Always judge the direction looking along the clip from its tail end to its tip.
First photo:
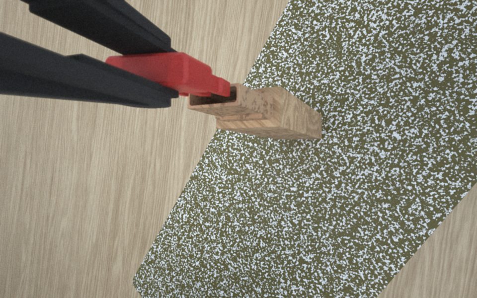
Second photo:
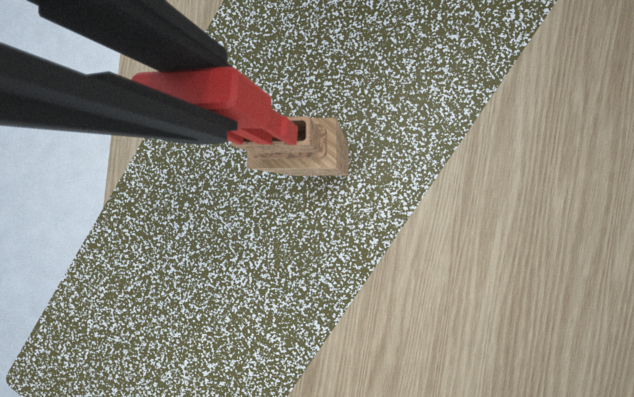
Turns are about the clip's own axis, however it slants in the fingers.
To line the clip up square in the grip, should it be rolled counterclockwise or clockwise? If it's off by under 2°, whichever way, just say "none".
counterclockwise
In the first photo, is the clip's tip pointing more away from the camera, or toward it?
away
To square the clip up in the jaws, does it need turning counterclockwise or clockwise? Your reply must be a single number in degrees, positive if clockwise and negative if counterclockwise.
-3
